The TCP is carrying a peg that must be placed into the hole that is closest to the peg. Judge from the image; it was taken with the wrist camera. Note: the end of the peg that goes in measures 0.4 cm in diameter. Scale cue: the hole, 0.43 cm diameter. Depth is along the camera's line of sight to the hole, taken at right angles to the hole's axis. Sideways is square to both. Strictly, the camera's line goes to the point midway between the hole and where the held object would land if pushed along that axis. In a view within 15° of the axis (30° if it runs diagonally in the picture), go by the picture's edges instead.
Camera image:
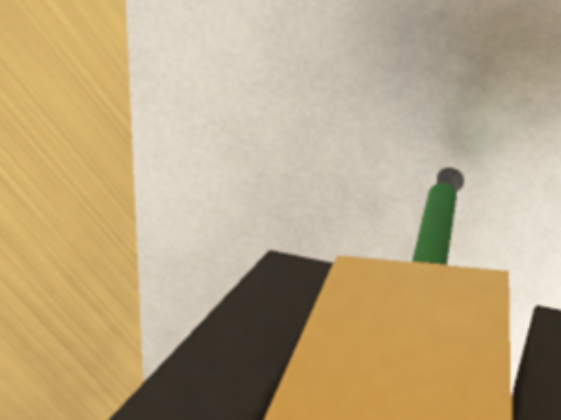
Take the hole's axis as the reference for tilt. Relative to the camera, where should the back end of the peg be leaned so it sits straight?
Away from the camera
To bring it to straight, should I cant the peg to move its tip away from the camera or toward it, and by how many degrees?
Tip toward the camera, 6°
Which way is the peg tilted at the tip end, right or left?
Left
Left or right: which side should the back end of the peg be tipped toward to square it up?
Left
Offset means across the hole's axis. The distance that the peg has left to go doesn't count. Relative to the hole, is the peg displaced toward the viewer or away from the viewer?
Toward the viewer
